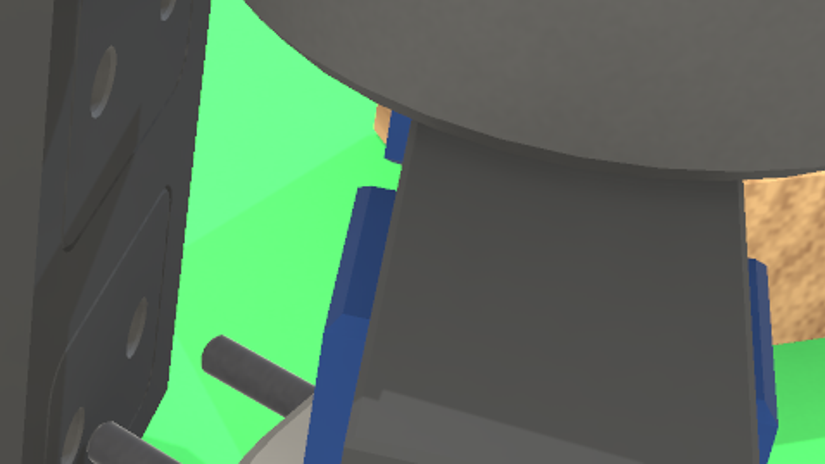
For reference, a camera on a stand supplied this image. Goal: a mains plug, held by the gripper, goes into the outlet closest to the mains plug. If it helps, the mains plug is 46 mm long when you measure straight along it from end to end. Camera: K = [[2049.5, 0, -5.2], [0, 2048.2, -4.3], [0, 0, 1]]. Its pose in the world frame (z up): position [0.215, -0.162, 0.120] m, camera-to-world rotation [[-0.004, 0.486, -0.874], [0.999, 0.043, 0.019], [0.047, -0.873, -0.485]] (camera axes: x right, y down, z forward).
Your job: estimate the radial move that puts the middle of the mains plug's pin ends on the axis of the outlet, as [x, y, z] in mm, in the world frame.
[5.1, -2.1, 4.4]
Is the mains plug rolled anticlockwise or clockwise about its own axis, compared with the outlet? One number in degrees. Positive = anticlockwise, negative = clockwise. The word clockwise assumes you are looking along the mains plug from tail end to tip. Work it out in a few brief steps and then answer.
Across its tip, its midline runs from (84, 448) to (221, 342)
Matched to the outlet, that would run from (84, 448) to (221, 342)
So it's rolled about 0°
Final answer: 0
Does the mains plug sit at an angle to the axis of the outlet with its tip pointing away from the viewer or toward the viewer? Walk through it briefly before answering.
If it were straight, the mains plug would be seen about 79° from end-on
It's seen about 66° from end-on
Its tail end leans 79 - 66 = 13° toward the viewer, so its tip points away from the viewer
Final answer: away
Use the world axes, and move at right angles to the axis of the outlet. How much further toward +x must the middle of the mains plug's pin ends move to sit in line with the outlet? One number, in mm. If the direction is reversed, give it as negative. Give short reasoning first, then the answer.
Move toward the bottom of the picture ≈ 0.3 mm, along [0.60, -0.24, -0.76]
Move away from the viewer ≈ -7.0 mm, along [-0.70, 0.29, -0.65]
x: 0.3 × 0.6 + -7.0 × -0.7 = 5.1 mm
Final answer: 5.1
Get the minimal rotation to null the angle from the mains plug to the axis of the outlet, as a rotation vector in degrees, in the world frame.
[1, 0, 19]
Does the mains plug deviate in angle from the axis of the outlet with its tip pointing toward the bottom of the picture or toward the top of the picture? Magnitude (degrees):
up, 13°
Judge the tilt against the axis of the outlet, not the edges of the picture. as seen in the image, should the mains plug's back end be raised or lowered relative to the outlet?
it should be raised.
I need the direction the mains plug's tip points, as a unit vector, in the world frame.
[-0.65, -0.76, 0.01]
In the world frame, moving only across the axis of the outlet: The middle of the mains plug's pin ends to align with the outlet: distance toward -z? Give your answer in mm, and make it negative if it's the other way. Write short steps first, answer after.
Move toward the bottom of the picture ≈ 0.3 mm, along [0.60, -0.24, -0.76]
Move away from the viewer ≈ -7.0 mm, along [-0.70, 0.29, -0.65]
z: 0.3 × -0.76 + -7.0 × -0.65 = 4.3 mm
Final answer: -4.3
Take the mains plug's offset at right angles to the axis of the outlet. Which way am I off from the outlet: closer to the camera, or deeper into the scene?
Deeper into the scene.
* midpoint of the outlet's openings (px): (106, 381)
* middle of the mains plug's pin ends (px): (155, 393)
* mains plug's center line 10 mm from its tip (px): (235, 440)
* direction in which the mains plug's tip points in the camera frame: [-0.75, -0.36, 0.55]
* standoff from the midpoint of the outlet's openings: 3.8 mm
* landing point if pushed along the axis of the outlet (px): (121, 383)
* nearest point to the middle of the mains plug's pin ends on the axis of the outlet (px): (141, 392)
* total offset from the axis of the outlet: 7.0 mm
